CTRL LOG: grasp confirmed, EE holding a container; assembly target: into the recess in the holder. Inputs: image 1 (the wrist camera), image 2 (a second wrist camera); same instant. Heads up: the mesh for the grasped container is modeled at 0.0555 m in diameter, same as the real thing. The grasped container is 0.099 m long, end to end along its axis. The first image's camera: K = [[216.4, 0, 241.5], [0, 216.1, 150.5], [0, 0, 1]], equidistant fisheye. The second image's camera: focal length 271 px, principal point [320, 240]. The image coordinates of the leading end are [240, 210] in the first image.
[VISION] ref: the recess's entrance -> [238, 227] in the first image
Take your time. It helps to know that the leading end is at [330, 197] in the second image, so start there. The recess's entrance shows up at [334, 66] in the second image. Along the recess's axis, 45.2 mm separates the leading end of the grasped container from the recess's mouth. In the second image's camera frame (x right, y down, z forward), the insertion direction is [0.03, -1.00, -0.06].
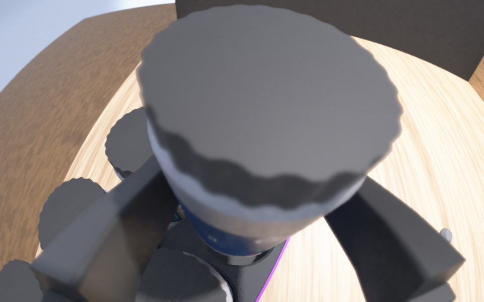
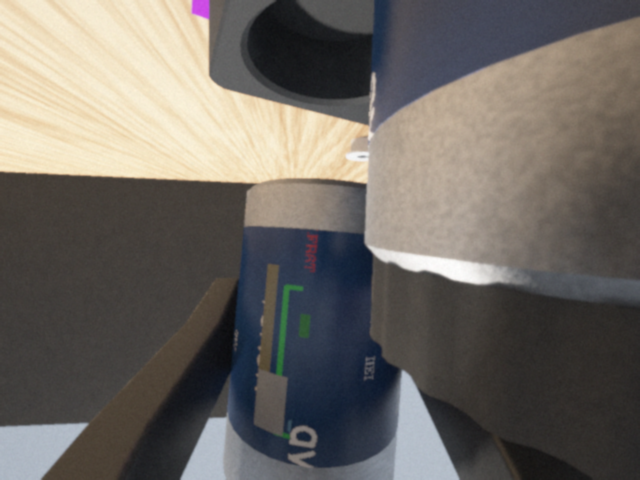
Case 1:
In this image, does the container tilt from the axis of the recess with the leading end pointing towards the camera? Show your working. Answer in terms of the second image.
Leading end at [330, 197]
50 mm back along its center line: [318, 342]
If it were straight, that would be at [325, 339]
The difference has a component of 4.7 px towards the camera
At about 1.22 px/mm, that's 4.7 / 1.22 = 3.9 mm
Its tail end leans asin(3.9 / 50) = 4° that way, so its leading end points away from the camera
So: no
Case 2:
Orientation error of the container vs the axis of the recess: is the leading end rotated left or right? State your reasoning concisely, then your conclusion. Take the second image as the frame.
Leading end at [330, 197]
50 mm back along its center line: [318, 342]
If it were straight, that would be at [325, 339]
The difference has a component of 7.4 px left
At about 2.87 px/mm, that's 7.4 / 2.87 = 2.6 mm
Its tail end leans asin(2.6 / 50) = 3° that way, so its leading end points right
So: right
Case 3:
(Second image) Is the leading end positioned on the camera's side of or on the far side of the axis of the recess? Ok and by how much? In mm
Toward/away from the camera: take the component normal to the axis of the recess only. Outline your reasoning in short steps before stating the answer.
The second image: leading end at [330, 197], recess at [334, 66]
The first image: leading end at [240, 210], recess at [238, 227]
Let g be the gap along the axis, d the offset away from the second image's camera, and s the offset to the right in the second image
s ≈ 0.1 mm
In the second image it looks 38.1 mm out along the axis: 0.87 g + 0.49 d = 38.1
In the first image it looks 10.3 mm out along the axis: 0.28 g + 0.96 d - 0.09 s = 10.3
Solving: g = 45.2 mm, d = -2.4 mm
So: 2.4 mm to the camera's side
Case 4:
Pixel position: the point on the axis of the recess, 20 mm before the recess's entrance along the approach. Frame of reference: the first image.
[239, 219]
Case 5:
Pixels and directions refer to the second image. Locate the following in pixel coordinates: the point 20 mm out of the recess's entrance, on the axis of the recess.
[332, 125]
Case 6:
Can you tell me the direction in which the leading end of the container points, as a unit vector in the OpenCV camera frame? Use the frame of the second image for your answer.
[0.08, -1.00, 0.02]
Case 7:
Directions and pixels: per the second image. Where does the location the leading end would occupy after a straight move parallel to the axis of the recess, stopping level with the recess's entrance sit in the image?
[335, 61]
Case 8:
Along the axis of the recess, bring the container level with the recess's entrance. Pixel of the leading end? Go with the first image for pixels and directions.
[238, 230]
